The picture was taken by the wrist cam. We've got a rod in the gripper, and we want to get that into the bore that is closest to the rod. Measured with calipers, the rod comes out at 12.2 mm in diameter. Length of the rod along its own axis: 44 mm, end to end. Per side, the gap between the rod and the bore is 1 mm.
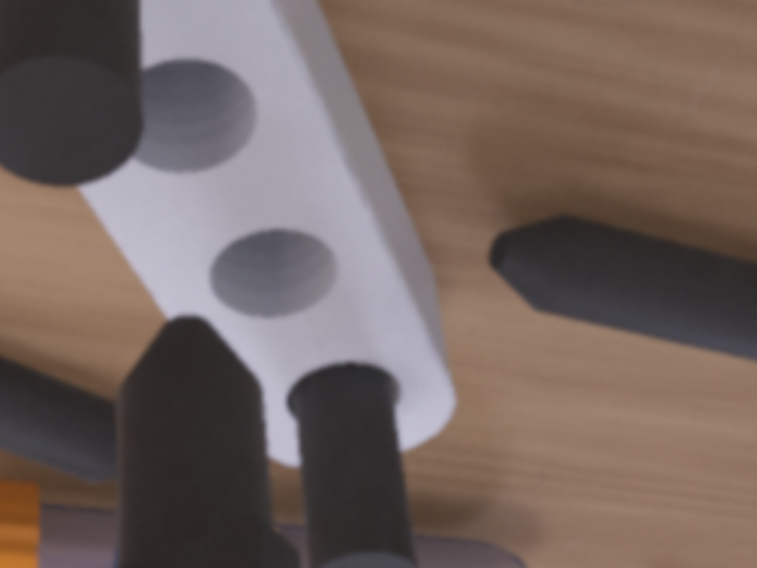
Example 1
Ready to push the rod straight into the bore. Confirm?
Yes. It's lined up and straight, so slide it straight in.
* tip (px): (187, 331)
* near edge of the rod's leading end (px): (186, 313)
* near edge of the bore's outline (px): (181, 58)
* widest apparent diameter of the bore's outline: 147 px
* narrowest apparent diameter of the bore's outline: 115 px
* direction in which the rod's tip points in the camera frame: [-0.01, -0.83, 0.56]
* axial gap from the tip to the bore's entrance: 27 mm
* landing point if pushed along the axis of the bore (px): (178, 115)
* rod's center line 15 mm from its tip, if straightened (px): (192, 476)
